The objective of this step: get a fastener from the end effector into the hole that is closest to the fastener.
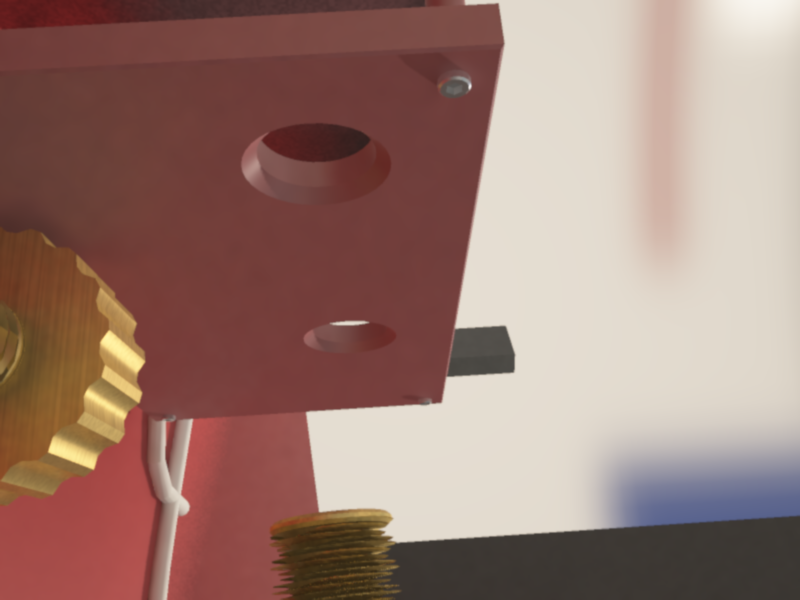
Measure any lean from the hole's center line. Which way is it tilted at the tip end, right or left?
left

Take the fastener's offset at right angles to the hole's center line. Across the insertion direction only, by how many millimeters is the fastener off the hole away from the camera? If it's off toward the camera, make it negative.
+8 mm
